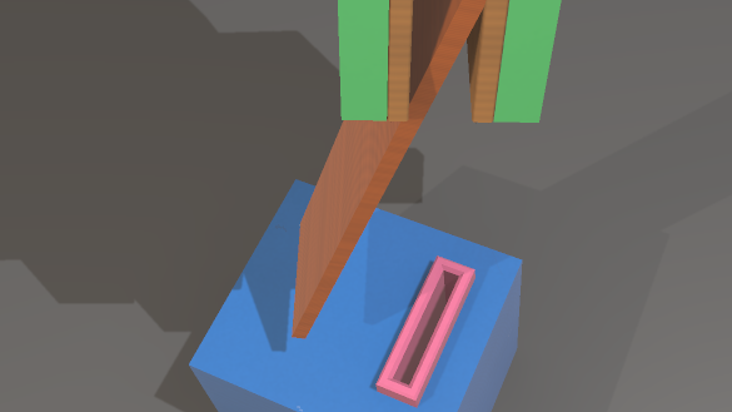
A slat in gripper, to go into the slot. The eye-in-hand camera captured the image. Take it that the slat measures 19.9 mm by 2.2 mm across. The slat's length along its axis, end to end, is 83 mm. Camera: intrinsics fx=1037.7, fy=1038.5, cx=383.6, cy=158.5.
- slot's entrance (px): (426, 324)
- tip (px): (302, 279)
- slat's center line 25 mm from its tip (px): (337, 205)
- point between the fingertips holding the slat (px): (437, 50)
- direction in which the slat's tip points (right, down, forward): [-0.26, 0.51, 0.82]
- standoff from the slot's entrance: 8.2 mm
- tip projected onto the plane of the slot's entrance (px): (310, 301)
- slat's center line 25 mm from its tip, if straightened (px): (275, 199)
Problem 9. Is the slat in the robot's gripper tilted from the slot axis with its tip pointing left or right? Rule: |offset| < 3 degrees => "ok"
left
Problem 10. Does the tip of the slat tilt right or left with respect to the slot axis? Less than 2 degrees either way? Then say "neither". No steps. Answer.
left
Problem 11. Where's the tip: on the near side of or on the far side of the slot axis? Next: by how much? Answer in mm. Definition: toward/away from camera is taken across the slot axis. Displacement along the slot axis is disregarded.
8.7 mm to the far side
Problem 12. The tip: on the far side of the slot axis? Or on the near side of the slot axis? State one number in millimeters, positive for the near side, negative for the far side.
-8.7
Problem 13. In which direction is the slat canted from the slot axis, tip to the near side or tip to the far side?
far side
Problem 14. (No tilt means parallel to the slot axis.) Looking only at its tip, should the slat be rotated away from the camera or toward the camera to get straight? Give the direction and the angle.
Toward the camera, 6°
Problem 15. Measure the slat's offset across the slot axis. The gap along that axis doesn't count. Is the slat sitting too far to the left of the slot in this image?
Yes
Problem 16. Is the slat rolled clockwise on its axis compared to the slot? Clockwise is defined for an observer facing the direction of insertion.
no
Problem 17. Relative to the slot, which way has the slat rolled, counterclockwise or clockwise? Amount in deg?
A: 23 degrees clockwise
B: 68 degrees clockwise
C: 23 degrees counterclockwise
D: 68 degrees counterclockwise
C
